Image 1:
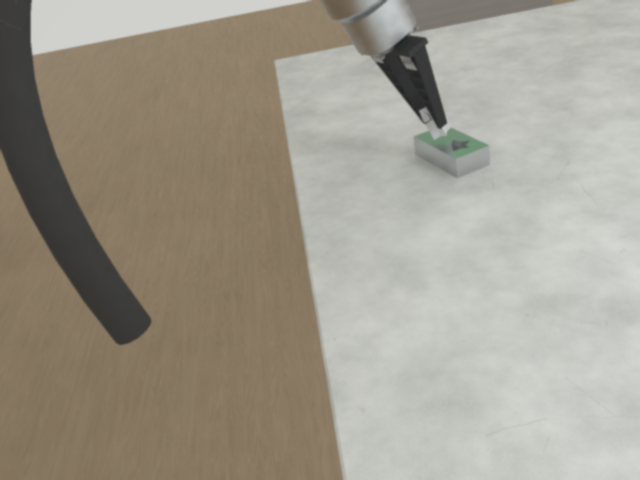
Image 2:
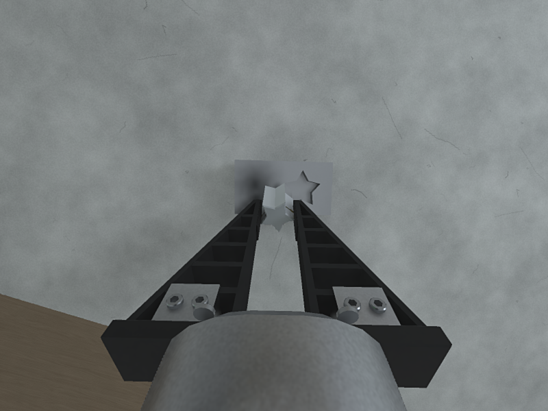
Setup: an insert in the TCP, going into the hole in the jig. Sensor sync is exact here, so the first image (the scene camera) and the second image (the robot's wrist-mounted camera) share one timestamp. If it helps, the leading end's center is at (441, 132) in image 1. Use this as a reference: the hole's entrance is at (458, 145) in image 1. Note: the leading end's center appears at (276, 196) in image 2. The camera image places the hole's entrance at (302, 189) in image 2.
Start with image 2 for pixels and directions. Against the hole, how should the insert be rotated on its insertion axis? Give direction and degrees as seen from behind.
Anticlockwise 25°
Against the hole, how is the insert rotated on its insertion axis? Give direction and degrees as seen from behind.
Clockwise 25°
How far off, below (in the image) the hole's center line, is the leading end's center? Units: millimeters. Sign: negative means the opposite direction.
4
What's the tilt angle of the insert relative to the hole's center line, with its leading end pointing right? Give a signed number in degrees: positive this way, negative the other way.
5
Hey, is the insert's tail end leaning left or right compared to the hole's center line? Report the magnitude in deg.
5 deg left
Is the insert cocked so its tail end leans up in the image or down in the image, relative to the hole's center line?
down
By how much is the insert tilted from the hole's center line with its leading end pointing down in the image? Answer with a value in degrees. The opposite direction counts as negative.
-22
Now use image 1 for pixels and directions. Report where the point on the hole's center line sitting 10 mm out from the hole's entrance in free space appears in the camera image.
(457, 135)
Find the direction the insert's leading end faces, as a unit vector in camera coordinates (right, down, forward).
[0.52, 0.67, 0.54]
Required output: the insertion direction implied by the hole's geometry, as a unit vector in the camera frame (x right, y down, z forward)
[0.16, 0.83, 0.53]
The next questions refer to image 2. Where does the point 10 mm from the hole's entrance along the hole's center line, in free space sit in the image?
(305, 189)
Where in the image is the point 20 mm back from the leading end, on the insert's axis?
(276, 209)
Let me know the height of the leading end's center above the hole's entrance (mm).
9
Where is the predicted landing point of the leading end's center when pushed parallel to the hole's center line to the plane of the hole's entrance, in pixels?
(275, 195)
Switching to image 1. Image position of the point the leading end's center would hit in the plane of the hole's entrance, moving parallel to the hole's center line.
(442, 140)
